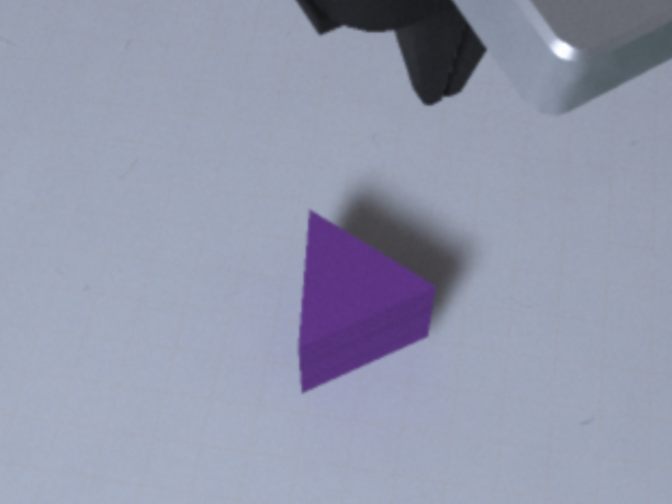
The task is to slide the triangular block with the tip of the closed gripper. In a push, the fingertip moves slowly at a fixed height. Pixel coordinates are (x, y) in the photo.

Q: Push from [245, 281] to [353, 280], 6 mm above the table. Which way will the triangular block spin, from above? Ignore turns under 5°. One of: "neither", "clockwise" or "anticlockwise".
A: clockwise

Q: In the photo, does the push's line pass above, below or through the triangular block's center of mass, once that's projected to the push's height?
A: Above it

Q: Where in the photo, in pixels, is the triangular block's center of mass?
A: [347, 305]
